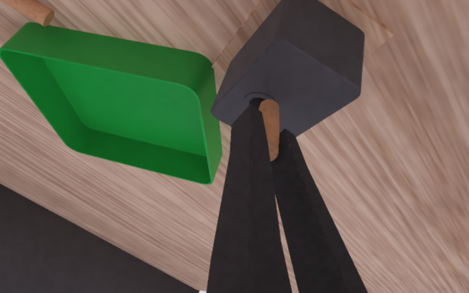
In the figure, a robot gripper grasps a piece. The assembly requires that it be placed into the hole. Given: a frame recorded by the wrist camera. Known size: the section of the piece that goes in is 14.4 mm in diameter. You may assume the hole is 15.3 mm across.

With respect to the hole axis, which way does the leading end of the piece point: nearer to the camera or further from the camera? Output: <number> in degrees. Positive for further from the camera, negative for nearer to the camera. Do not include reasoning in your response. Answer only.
21
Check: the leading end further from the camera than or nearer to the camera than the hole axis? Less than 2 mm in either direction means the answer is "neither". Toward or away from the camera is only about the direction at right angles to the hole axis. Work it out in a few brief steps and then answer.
Leading end at (269, 107), hole at (260, 105)
Gap along the axis ≈ 8.8 mm
Pushed straight in, it lands at (272, 96)
Its miss has a component of 11.9 px nearer to the camera
Scale that way ≈ 0.99 px/mm
Offset = 11.9 / 0.99 = 12.0 mm
Answer: Nearer
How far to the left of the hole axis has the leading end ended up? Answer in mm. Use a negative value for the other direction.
-5.6
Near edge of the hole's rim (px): (262, 98)
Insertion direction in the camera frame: [0.27, -0.74, 0.61]
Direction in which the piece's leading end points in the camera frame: [0.15, -0.49, 0.86]
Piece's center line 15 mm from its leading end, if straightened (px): (263, 127)
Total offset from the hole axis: 13.2 mm
